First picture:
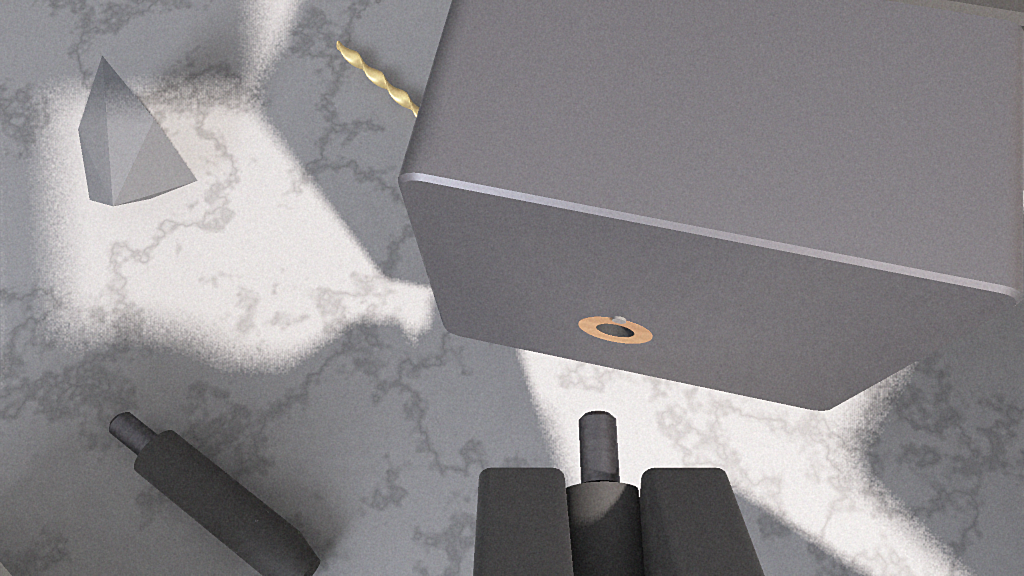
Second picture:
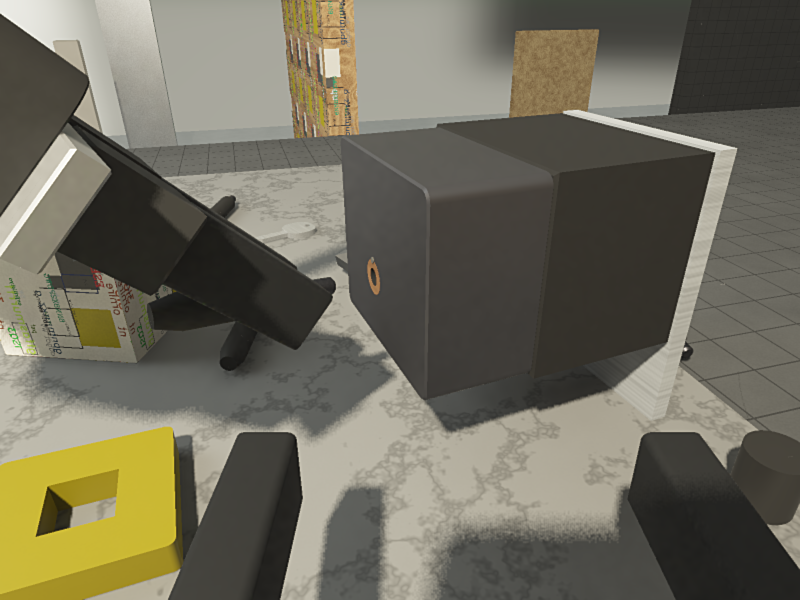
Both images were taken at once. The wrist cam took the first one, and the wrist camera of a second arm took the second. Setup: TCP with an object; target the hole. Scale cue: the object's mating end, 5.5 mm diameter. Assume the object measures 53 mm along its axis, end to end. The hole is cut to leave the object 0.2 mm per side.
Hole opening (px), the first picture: (615, 330)
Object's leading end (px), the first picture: (597, 414)
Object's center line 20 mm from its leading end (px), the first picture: (604, 557)
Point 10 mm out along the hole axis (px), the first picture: (603, 394)
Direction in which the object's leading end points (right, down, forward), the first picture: [0.00, -0.89, 0.45]
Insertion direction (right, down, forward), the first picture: [0.22, -0.92, 0.33]
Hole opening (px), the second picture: (373, 277)
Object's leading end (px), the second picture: (333, 285)
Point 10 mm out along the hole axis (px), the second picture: (343, 282)
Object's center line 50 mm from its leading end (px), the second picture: (161, 314)
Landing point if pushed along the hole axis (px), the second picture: (373, 277)
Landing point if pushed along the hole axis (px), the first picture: (612, 330)
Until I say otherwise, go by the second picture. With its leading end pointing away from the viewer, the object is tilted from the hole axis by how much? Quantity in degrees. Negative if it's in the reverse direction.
14
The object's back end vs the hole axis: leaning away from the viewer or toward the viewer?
Toward
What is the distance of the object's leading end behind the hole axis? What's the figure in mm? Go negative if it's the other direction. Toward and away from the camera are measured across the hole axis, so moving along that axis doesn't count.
1
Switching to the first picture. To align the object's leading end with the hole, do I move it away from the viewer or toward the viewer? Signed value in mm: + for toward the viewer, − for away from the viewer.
0
